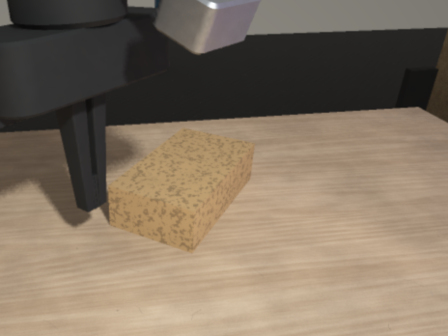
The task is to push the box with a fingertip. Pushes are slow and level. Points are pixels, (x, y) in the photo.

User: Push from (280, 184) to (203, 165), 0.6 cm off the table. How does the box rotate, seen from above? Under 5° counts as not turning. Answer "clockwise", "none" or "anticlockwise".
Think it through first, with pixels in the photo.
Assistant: In the photo, it goes mostly left.
The center of mass is at (186, 181). Projected to the push's height, it's at (186, 194).
The push's line passes above the center of mass.
Pushing left, above the center of mass, turns it counterclockwise.
Answer: anticlockwise
